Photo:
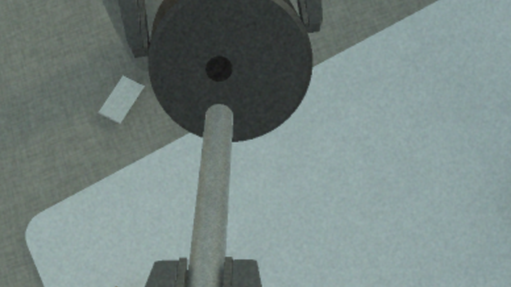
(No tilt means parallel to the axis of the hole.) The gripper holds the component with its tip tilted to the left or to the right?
The tip is tilted to the right.

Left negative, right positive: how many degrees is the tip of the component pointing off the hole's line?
5°

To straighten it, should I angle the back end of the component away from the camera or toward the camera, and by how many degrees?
Toward the camera, 7 degrees

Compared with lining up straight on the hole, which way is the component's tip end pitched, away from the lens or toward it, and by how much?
Toward the lens, 7°

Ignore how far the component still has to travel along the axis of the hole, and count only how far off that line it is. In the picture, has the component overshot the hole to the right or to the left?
It has overshot to the left.

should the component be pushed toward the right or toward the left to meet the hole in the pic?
toward the right

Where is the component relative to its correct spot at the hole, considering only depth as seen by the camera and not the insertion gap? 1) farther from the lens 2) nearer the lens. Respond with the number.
1

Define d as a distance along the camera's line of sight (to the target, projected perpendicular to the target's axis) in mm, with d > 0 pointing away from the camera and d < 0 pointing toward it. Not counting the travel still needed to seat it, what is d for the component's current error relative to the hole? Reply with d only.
2.3

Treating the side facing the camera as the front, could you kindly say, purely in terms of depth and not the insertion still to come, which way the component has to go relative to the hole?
Toward the front
